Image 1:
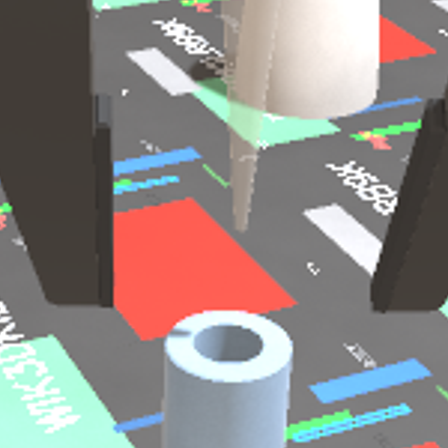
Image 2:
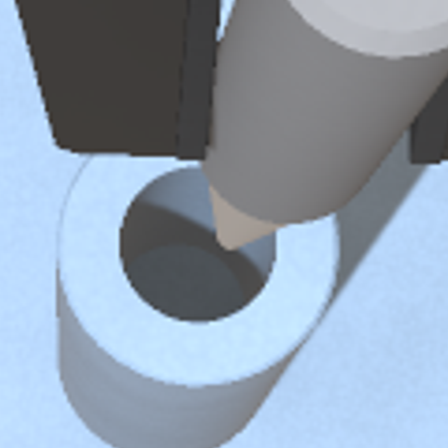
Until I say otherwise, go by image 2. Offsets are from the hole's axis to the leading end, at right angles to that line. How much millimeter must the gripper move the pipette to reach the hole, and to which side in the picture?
1.6 mm to the left
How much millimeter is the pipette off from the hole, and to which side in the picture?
1.6 mm to the right
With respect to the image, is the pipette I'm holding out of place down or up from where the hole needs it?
down
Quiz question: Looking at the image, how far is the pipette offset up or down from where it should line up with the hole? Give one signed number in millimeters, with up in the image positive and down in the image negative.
-2.5 mm
